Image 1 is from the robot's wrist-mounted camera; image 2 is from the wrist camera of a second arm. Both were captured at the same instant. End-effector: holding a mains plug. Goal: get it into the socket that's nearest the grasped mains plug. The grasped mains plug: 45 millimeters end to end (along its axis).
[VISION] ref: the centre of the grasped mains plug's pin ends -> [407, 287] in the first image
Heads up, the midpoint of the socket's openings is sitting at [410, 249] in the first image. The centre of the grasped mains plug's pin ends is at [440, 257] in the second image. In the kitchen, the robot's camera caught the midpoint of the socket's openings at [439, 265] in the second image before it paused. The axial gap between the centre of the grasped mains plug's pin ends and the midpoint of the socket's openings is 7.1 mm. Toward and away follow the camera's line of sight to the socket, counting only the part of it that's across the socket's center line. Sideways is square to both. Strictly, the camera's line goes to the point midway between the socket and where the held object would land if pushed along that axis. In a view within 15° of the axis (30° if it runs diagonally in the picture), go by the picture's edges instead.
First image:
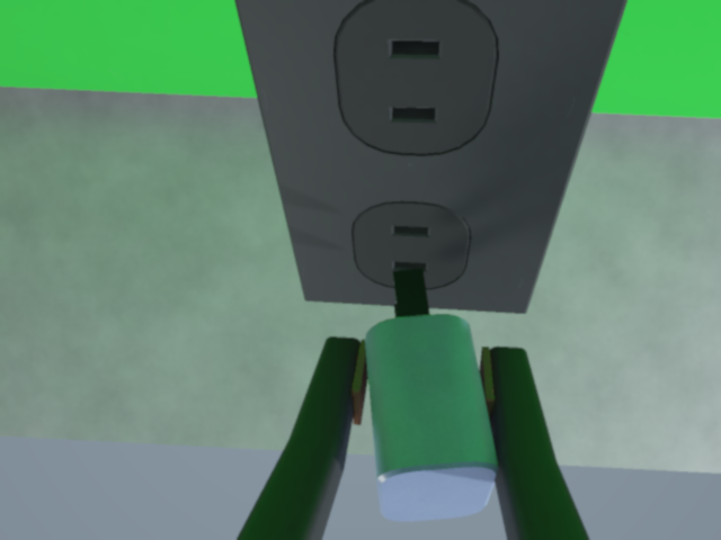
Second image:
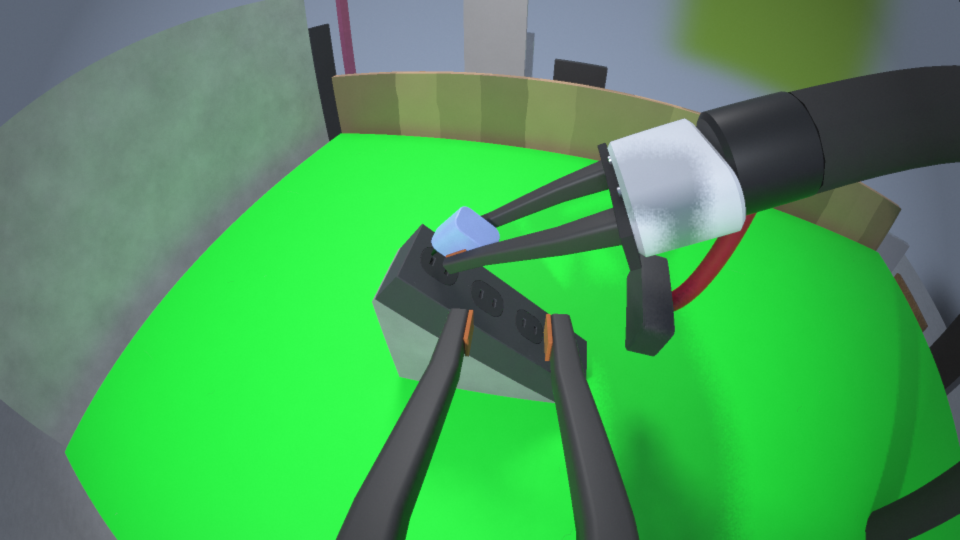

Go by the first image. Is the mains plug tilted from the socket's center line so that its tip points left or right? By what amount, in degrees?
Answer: Left, 10 degrees
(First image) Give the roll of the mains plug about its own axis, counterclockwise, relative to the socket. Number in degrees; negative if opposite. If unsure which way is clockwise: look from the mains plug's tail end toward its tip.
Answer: 1
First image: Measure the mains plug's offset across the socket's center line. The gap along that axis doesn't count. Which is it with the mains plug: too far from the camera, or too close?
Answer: Too far from the camera, 4.3 mm.
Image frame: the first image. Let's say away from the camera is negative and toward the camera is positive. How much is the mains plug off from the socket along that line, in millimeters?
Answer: -4.3 mm
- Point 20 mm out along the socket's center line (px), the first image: [404, 329]
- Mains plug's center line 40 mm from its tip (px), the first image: [432, 470]
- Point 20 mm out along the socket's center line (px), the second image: [456, 251]
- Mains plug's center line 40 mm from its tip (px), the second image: [474, 232]
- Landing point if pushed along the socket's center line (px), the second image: [434, 262]
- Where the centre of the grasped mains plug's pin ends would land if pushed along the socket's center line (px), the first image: [409, 261]
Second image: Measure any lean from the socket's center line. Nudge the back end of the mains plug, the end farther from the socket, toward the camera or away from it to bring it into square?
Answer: Away from it
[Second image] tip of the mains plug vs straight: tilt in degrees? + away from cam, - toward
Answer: +9°
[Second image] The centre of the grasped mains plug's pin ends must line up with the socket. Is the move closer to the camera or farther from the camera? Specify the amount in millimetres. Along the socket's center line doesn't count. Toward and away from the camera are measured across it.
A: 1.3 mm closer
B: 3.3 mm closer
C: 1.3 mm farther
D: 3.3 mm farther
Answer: C
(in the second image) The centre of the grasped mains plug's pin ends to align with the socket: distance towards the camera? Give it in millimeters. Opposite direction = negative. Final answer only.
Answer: -1.3
